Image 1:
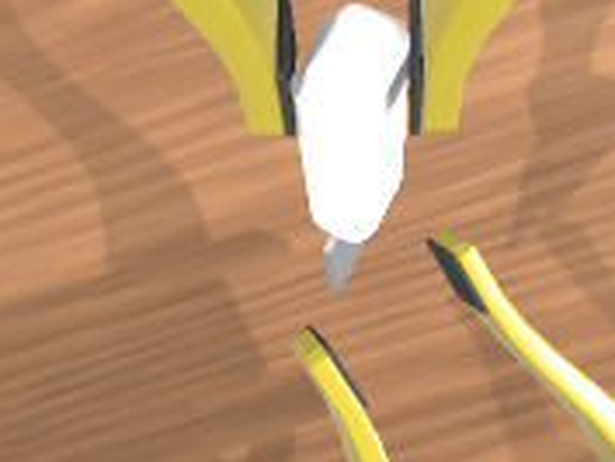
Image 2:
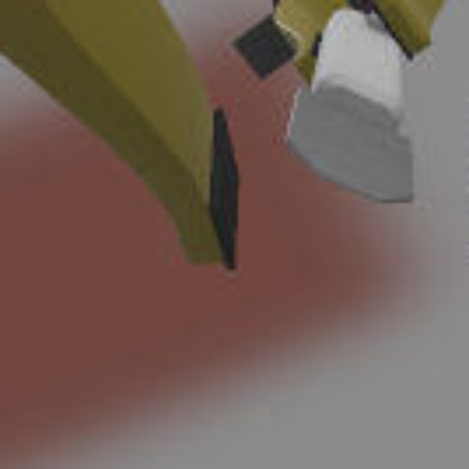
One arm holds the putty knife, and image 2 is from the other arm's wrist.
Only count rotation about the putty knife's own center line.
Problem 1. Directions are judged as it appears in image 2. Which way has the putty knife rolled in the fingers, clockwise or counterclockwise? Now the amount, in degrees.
Counterclockwise, 27 degrees

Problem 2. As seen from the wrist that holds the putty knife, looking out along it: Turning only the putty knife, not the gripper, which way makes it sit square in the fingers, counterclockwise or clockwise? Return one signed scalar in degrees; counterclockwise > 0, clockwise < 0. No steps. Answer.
+27

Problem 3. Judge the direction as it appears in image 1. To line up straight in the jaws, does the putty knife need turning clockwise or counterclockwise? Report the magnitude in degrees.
Counterclockwise, 27 degrees

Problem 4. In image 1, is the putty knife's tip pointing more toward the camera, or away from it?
Away
